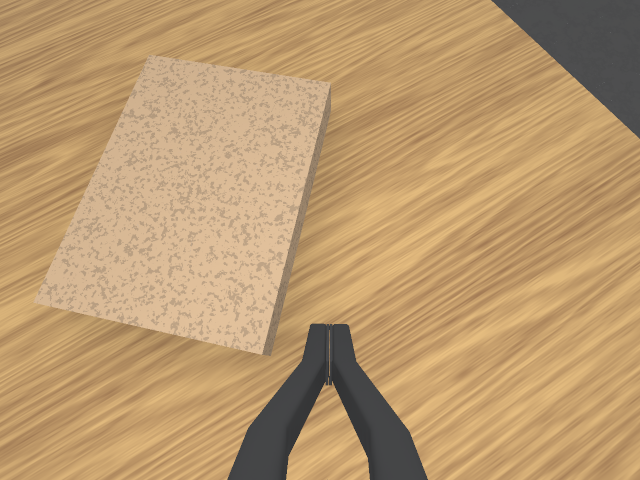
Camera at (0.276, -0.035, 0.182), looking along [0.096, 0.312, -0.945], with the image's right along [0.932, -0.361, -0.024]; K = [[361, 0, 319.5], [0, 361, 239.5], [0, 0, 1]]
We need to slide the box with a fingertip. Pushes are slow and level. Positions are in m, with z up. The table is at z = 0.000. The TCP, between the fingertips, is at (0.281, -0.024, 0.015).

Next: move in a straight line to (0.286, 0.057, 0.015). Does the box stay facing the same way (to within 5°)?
No.

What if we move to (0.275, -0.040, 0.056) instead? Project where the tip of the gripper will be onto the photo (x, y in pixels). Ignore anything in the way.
(330, 379)

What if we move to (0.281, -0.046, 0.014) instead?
(348, 384)

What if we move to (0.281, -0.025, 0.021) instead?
(330, 337)

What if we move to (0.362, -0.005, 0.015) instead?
(470, 235)

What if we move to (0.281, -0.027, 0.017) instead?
(332, 342)

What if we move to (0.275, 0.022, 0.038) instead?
(276, 231)

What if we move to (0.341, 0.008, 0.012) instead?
(418, 228)
